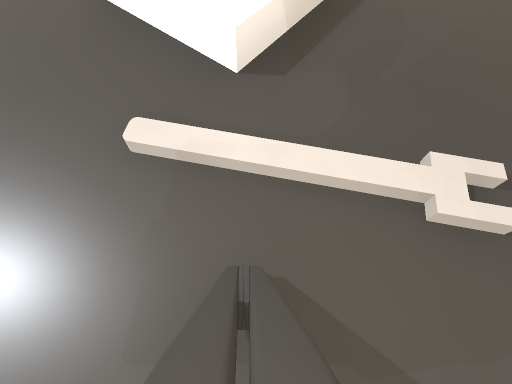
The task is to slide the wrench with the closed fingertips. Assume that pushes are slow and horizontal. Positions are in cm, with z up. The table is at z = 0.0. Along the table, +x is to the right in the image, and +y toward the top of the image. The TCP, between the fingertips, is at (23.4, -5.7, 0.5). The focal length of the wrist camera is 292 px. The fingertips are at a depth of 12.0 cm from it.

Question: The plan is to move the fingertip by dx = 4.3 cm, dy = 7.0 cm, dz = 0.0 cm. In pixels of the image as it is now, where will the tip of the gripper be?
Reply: (328, 144)

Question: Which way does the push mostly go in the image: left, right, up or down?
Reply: up

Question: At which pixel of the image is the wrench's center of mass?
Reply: (327, 167)

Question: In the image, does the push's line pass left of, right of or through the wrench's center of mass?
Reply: Left of it

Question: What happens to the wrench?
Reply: It slides, and turns clockwise by about 10° (seen from above).

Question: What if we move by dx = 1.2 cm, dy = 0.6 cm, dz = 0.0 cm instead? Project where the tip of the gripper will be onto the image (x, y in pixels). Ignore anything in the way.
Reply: (271, 262)

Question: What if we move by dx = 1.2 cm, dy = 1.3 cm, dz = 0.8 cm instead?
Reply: (273, 241)
